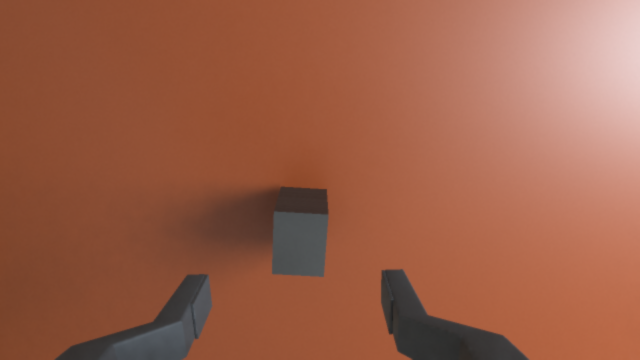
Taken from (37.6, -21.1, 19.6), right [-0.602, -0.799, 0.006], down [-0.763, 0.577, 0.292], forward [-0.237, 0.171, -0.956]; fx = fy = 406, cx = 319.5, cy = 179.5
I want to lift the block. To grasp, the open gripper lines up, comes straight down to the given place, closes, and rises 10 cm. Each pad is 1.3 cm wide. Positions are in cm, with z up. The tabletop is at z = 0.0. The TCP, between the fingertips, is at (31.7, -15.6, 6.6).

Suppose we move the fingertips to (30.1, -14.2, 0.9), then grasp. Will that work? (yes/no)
no
